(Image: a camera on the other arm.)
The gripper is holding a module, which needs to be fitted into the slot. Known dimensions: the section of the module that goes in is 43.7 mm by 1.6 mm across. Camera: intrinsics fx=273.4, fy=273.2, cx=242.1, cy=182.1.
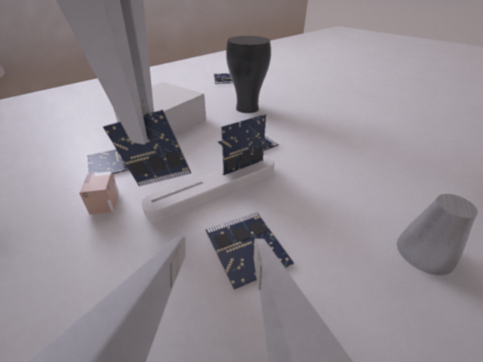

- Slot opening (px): (178, 191)
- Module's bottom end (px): (165, 179)
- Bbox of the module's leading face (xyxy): [139, 172, 191, 186]
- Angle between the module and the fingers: 14°
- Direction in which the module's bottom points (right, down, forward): [0.25, 0.78, 0.57]
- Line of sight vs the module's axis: 62°
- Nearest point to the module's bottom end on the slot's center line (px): (175, 177)
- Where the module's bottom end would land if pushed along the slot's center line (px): (168, 194)
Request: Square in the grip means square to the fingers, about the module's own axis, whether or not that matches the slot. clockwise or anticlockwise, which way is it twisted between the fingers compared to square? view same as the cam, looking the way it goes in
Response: anticlockwise
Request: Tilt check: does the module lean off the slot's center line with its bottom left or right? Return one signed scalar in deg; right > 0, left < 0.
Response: 14
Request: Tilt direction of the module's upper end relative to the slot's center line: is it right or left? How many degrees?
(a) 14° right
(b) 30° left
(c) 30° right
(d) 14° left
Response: d
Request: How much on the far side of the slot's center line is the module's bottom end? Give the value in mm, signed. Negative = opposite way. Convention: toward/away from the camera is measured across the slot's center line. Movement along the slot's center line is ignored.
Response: -1
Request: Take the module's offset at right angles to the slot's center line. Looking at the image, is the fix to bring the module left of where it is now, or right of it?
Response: The fix is to bring it right.
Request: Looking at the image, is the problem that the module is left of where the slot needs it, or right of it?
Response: It's left of it.
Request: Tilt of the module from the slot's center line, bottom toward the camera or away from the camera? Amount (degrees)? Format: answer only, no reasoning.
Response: Toward, 7°
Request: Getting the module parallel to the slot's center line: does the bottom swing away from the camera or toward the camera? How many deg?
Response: Away, 7°
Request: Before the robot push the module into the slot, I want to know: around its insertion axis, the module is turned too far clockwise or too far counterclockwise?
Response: Too far clockwise
